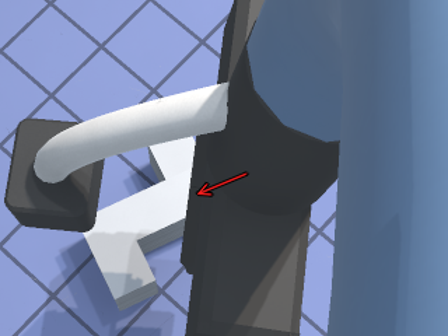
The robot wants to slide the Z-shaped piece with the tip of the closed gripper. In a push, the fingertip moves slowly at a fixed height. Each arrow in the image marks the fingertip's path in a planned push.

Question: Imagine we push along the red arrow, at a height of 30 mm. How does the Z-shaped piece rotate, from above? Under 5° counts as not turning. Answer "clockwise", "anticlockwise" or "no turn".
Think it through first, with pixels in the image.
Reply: The push goes from (246, 173) to (198, 193).
In the image, it goes mostly left.
The center of mass is at (152, 218). Projected to the push's height, it's at (151, 212).
The push's line passes through the center of mass.
Pushing left, through the center of mass, slides it with almost no turn.
Answer: no turn
